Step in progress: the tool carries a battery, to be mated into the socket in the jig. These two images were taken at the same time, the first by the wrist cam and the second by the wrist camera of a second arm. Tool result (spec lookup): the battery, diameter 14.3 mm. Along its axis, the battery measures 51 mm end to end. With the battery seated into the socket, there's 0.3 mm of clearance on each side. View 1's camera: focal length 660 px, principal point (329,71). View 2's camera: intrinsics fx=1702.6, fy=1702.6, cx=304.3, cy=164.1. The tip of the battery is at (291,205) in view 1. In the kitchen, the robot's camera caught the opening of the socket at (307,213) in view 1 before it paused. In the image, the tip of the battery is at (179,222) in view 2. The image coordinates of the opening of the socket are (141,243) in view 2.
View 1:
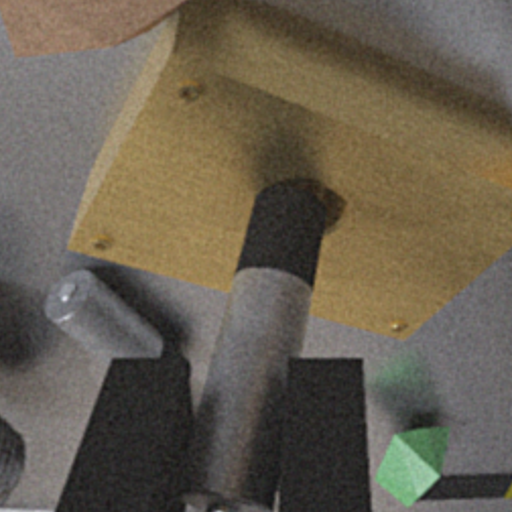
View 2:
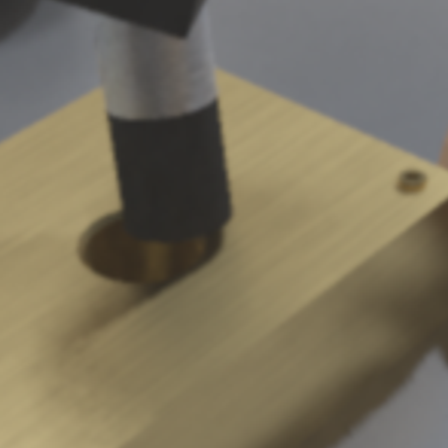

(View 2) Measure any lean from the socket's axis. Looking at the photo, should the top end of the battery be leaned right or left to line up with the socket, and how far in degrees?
Right, 4°
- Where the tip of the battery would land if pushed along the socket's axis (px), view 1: (290,199)

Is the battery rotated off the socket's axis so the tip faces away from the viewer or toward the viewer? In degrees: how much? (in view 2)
14 degrees toward

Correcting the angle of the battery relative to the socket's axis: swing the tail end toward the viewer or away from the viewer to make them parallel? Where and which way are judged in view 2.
Toward

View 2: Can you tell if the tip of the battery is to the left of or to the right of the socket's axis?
Right

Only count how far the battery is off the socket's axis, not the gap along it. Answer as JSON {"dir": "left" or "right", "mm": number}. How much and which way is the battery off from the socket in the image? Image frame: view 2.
{"dir": "right", "mm": 5}

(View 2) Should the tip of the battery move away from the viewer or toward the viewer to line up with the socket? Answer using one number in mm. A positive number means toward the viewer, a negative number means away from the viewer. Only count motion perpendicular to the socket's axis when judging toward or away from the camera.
2

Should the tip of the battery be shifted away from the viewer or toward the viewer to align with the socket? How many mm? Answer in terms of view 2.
2 mm toward
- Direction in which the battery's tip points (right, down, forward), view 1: [0.15, -0.71, 0.69]
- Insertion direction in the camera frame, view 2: [0.00, 0.83, 0.56]
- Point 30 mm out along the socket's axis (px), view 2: (126,42)
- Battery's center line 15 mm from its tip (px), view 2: (163,113)
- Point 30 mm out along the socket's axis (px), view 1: (313,356)
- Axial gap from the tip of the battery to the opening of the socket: 2 mm
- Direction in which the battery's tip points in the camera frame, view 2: [0.10, 0.93, 0.36]
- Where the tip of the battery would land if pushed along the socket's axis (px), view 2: (179,232)
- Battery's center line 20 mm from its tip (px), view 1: (268,304)
